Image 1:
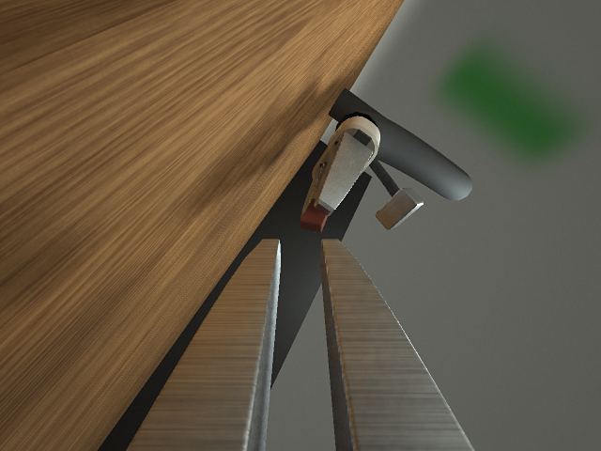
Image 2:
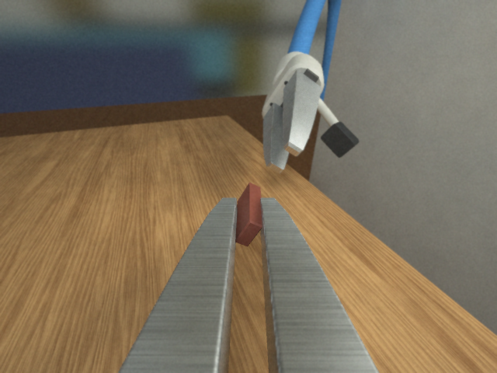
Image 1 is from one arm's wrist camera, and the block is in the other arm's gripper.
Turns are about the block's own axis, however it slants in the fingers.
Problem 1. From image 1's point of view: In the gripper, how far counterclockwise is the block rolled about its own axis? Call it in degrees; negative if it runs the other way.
28
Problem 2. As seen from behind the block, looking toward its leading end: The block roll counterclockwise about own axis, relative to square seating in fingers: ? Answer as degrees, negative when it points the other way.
-28
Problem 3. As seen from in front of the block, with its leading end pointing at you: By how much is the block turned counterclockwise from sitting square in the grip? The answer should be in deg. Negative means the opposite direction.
28
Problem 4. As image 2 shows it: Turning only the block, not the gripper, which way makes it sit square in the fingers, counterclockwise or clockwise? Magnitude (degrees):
28° counterclockwise
